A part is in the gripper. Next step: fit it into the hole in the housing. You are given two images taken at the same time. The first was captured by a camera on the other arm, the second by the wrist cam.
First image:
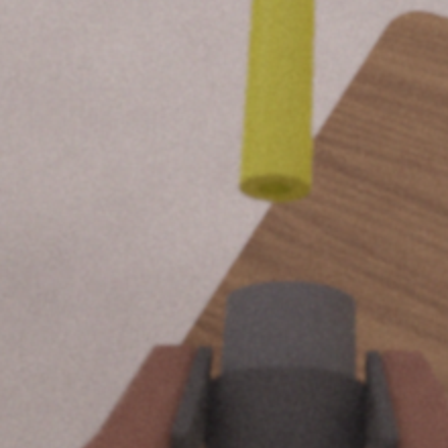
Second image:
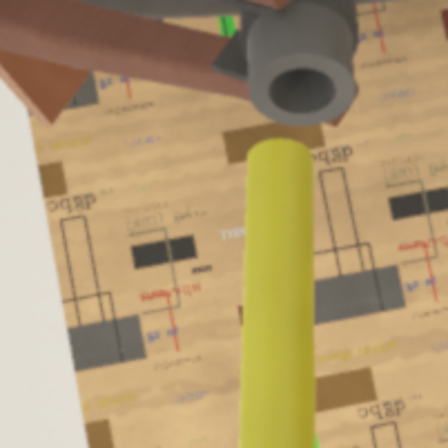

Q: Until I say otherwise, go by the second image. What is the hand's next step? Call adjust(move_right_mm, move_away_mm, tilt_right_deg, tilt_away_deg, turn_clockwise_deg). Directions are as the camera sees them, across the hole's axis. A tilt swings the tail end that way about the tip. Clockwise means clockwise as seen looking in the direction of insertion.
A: adjust(4.5, 2.3, 2, 0, 0)
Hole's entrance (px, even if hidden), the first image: (291, 302)
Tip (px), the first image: (274, 189)
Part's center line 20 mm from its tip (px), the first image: (279, 81)
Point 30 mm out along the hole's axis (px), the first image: (298, 131)
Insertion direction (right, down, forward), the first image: [-0.01, 0.83, -0.56]
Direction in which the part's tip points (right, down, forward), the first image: [0.00, 0.85, -0.52]
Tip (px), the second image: (280, 159)
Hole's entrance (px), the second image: (302, 91)
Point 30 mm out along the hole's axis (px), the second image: (308, 224)
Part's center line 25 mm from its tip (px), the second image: (279, 280)
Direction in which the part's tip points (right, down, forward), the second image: [-0.02, -0.90, 0.44]
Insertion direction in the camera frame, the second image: [-0.06, -0.90, 0.44]
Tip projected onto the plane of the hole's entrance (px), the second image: (278, 84)
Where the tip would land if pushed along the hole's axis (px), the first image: (268, 294)
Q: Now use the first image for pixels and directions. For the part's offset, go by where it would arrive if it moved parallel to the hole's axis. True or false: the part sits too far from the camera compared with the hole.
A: False
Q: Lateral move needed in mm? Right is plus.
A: 3.6 mm
